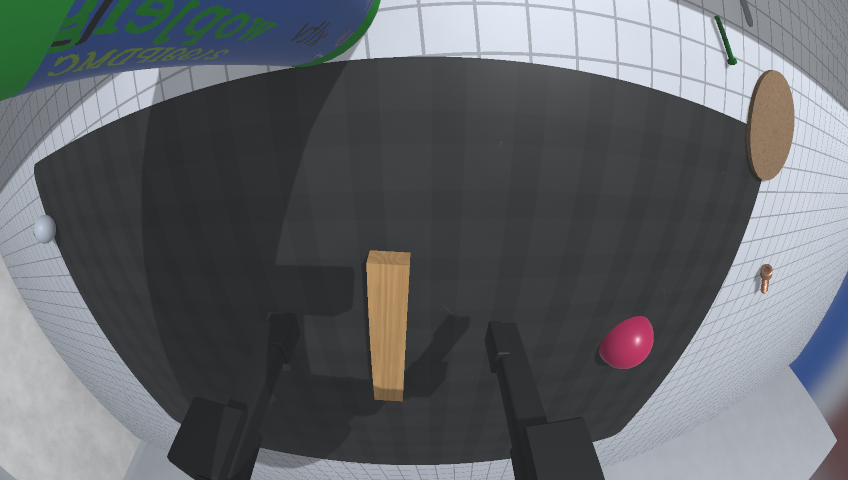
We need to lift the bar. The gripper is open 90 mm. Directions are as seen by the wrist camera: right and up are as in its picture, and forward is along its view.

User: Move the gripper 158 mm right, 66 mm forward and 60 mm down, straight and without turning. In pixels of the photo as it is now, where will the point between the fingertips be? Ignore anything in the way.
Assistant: (601, 367)

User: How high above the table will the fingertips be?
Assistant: 10 mm

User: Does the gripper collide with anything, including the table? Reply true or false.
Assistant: true

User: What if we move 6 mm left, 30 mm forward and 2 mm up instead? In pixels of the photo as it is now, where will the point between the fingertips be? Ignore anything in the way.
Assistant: (385, 311)

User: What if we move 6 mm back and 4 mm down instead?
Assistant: (389, 342)

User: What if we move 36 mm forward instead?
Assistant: (397, 312)

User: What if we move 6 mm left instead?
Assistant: (377, 329)

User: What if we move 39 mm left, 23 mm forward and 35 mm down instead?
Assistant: (329, 373)

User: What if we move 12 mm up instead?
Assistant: (390, 306)
